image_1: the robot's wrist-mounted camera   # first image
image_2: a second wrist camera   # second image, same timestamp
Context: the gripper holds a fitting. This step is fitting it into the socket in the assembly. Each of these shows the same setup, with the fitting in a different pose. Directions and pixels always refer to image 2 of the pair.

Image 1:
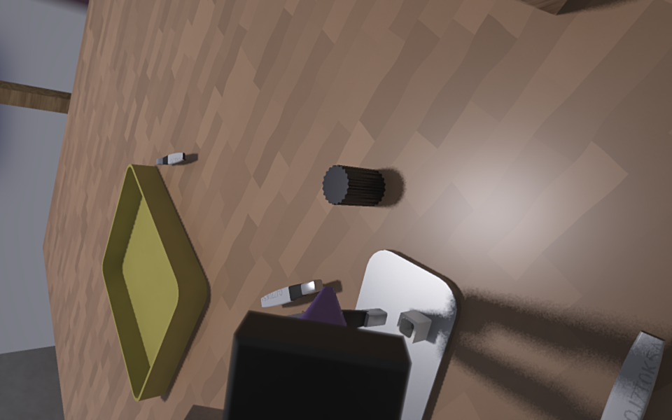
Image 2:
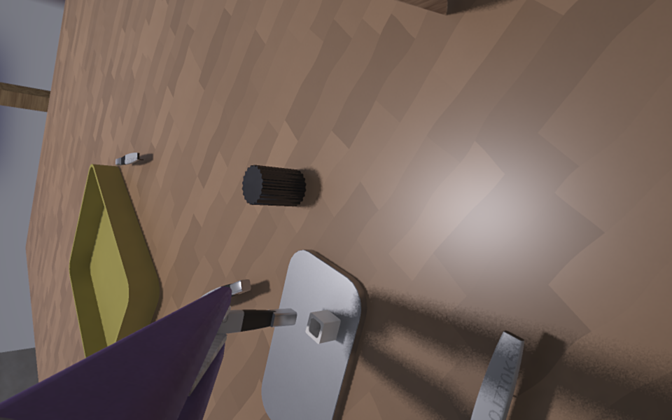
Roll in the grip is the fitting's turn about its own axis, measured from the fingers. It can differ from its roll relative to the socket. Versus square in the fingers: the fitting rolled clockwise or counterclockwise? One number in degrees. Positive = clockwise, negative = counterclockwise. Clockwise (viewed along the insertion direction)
0

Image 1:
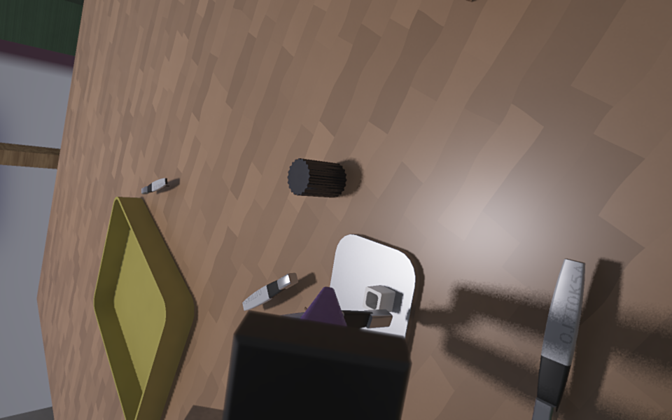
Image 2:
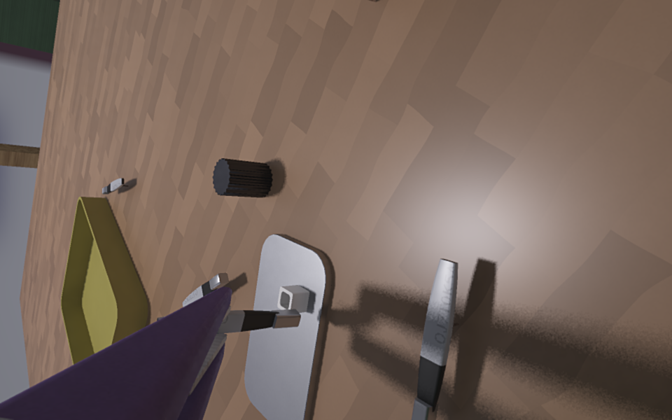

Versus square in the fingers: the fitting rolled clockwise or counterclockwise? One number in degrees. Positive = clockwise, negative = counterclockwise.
8
